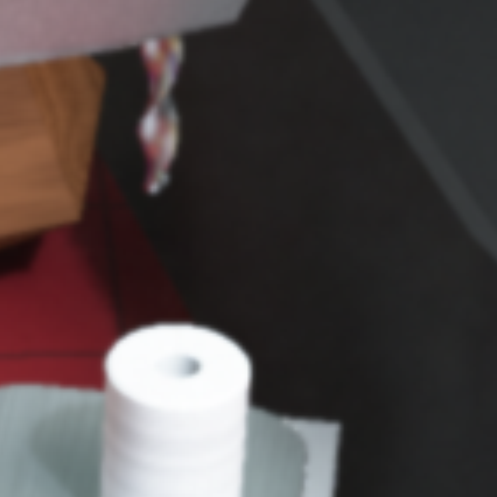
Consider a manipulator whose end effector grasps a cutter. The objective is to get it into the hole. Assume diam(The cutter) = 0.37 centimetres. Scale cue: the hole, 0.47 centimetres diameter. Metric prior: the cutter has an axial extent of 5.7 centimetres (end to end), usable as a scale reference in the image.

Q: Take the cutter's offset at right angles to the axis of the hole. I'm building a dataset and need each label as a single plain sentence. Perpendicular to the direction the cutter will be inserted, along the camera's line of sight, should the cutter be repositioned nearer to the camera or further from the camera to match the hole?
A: It should be repositioned nearer to the camera.
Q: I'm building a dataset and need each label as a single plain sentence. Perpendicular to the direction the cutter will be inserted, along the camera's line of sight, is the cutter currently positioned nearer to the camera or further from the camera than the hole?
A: It is positioned further from the camera.
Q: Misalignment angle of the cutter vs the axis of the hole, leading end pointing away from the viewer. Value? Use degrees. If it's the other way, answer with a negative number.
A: 4
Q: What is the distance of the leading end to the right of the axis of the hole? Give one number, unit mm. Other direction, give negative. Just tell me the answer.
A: -3.1
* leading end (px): (156, 183)
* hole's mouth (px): (177, 364)
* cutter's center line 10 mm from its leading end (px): (159, 97)
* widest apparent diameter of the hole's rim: 48 px
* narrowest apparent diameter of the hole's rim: 27 px
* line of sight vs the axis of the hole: 56 degrees
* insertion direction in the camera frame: [-0.03, 0.79, 0.61]
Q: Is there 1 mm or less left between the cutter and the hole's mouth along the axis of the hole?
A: no
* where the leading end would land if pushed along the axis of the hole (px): (148, 324)
